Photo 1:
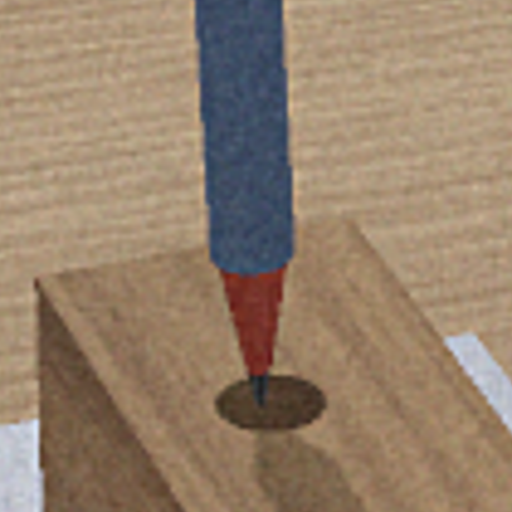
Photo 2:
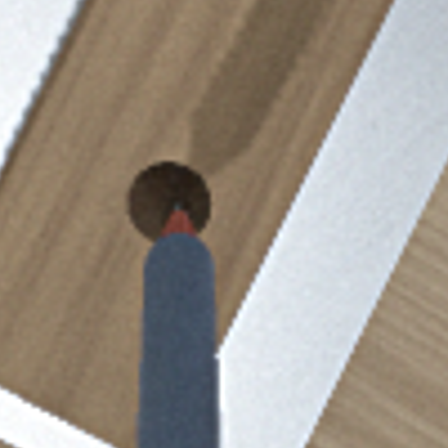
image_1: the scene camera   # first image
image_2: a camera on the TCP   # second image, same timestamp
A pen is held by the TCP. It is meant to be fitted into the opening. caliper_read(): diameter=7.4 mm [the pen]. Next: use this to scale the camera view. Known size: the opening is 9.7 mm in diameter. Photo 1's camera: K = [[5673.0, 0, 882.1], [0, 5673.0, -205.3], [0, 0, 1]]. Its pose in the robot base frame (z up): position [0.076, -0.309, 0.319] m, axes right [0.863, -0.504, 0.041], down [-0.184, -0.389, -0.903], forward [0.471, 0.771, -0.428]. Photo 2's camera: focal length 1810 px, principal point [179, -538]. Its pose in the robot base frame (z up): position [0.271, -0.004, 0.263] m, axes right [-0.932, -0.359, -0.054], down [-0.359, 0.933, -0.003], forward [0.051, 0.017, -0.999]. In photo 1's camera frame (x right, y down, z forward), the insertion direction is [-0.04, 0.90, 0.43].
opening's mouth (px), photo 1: [271, 403]
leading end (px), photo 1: [260, 405]
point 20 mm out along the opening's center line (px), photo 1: [269, 202]
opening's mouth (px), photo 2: [169, 203]
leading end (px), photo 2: [179, 206]
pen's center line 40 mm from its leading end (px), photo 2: [179, 385]
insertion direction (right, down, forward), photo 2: [0.05, 0.00, 1.00]
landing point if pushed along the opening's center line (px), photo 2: [179, 205]
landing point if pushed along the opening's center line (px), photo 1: [260, 407]

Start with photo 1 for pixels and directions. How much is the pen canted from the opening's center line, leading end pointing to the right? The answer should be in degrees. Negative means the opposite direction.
2

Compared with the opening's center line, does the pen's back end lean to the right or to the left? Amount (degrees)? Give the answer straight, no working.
left, 2°

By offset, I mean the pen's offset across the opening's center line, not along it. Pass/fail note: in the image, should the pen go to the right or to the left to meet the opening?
To the right

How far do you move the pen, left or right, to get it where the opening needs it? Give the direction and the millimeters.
0.9 mm right

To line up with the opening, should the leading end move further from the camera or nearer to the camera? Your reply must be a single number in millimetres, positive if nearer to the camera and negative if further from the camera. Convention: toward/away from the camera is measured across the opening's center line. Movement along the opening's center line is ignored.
-0.7

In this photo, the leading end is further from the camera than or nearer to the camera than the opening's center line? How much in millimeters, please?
nearer, 0.7 mm

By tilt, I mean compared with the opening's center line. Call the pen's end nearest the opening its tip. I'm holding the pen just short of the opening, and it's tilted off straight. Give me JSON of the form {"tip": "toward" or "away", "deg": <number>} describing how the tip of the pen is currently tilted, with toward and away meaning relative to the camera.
{"tip": "away", "deg": 2}

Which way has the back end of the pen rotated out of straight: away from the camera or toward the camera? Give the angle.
Toward the camera, 2°
